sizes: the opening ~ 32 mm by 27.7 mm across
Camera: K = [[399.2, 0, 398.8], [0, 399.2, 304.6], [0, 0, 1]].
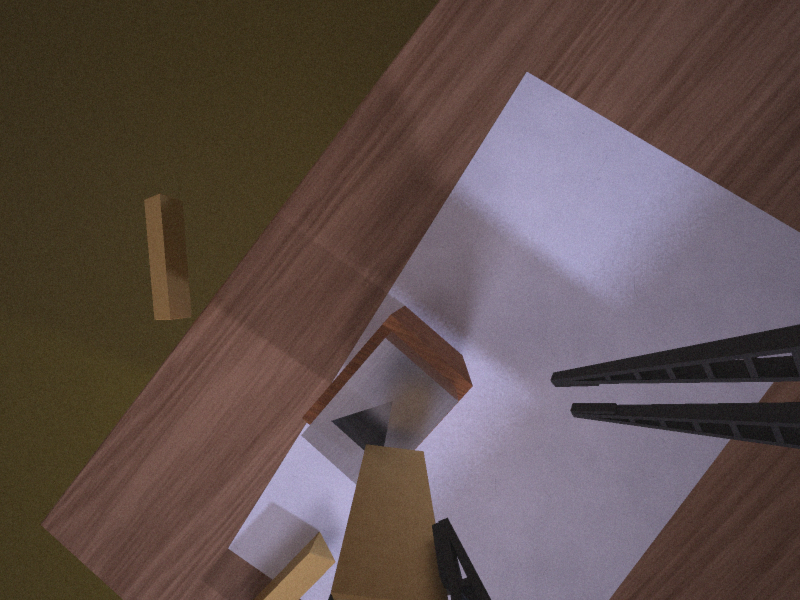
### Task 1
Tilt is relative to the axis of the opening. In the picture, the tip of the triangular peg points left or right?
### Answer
left

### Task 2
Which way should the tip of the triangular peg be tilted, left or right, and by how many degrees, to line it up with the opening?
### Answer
Right, 4 degrees

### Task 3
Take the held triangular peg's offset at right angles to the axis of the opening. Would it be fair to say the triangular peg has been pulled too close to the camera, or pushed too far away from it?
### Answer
pushed

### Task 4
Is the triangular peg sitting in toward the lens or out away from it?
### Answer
out

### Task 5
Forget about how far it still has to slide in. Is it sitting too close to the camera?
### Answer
No

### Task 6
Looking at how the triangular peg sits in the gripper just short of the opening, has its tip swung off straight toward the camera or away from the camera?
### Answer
Its tip has swung 5° away from the camera.

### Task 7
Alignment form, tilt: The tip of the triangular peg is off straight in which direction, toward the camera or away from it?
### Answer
The tip is off straight by 5° away from the camera.

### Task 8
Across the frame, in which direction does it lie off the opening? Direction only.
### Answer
right

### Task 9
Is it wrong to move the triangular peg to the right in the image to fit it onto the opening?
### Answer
Yes

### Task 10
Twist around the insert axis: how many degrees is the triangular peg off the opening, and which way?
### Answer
26°, clockwise

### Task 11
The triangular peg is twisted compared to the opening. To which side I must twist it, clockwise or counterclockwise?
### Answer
Counterclockwise

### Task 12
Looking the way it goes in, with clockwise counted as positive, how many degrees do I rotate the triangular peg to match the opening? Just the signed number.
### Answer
-26
